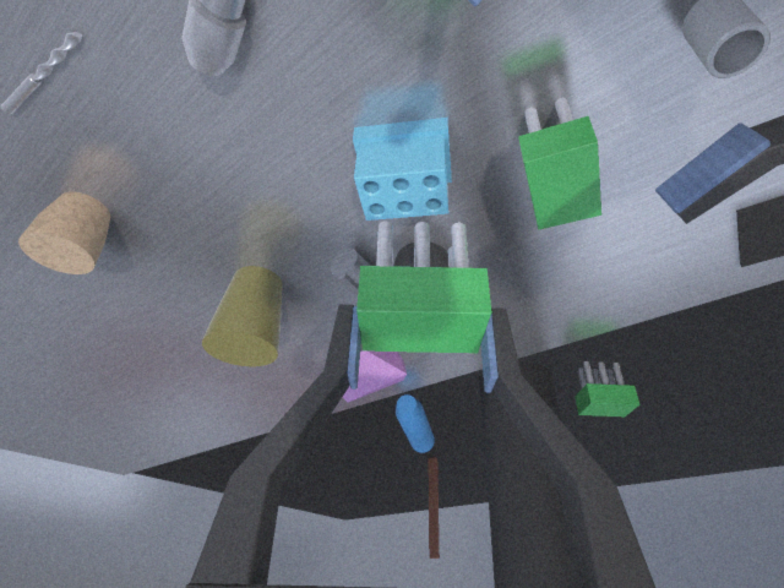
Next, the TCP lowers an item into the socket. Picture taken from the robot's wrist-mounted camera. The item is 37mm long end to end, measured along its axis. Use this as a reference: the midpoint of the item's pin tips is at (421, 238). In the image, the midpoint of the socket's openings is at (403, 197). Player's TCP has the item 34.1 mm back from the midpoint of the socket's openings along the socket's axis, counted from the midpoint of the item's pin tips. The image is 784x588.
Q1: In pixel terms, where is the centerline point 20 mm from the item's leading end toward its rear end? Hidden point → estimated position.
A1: (421, 287)
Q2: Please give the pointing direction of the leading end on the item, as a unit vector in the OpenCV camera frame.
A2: [0.01, -0.84, 0.55]
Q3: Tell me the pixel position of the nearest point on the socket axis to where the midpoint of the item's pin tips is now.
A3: (400, 261)
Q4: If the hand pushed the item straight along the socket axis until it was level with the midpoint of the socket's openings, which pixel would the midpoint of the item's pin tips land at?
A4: (421, 172)
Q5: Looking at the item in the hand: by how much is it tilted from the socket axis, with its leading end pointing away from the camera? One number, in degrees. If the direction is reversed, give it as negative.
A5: -2
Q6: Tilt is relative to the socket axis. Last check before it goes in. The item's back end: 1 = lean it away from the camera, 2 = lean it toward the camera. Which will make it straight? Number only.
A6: 2
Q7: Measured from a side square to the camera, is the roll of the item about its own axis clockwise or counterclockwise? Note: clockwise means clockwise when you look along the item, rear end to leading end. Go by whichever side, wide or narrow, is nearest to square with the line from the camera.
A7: Clockwise
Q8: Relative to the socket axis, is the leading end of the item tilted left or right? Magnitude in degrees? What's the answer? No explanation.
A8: 0°
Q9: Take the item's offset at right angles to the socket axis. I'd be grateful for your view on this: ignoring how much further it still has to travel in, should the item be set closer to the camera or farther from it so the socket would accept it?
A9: farther
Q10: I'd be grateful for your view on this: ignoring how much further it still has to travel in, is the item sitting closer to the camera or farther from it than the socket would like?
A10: closer
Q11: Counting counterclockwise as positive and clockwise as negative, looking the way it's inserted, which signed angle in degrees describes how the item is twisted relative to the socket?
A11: -9°
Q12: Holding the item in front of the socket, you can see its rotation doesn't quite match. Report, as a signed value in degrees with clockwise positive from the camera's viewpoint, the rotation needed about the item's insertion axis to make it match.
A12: -9 degrees
